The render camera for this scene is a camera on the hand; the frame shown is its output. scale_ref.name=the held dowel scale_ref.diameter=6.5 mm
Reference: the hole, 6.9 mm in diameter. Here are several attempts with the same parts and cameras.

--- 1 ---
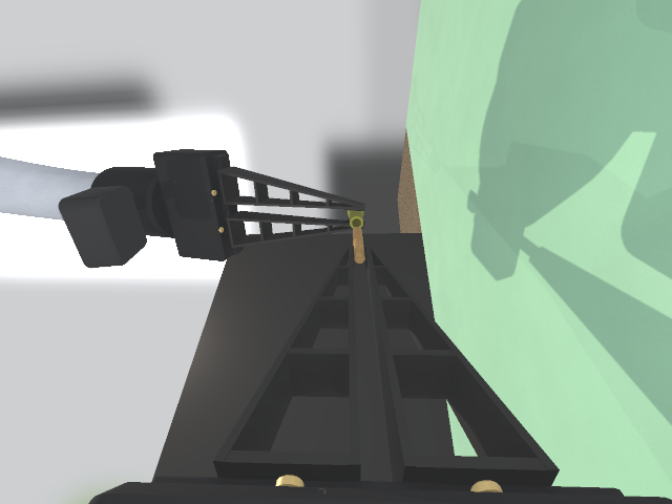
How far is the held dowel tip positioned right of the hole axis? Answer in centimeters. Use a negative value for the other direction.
0.0
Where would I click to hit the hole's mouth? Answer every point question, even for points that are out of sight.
[356, 223]
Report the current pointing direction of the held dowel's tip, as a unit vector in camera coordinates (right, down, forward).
[0.03, -0.41, 0.91]

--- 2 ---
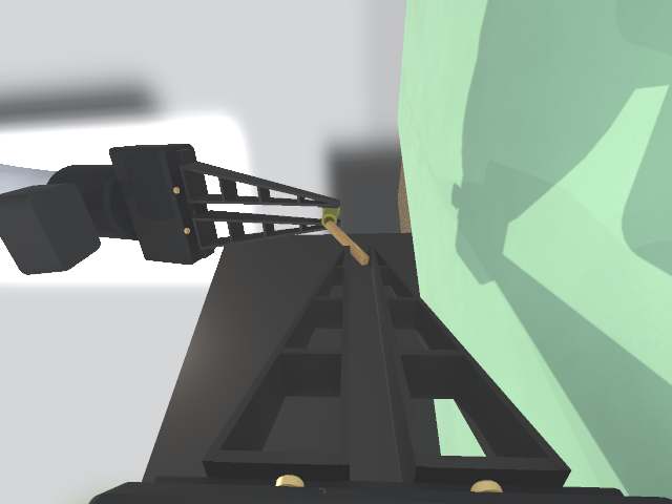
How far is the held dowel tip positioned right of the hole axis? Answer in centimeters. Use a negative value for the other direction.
0.0
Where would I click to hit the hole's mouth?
[329, 221]
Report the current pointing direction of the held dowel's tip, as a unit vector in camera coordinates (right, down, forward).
[-0.49, -0.51, 0.70]

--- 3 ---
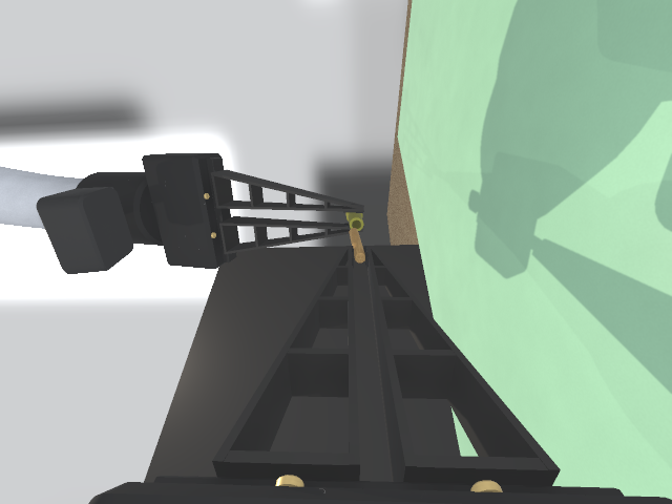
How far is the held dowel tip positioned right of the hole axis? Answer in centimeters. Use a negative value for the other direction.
-0.3
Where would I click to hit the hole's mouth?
[356, 224]
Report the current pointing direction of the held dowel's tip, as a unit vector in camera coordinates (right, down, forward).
[-0.04, -0.38, 0.92]

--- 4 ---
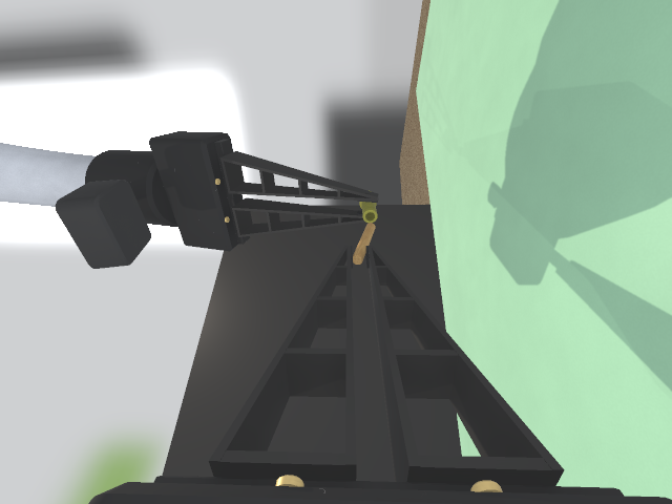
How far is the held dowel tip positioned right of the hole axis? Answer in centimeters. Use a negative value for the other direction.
-0.1
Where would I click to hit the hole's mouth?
[370, 216]
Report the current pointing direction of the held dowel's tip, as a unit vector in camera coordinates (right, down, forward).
[0.27, -0.49, 0.83]
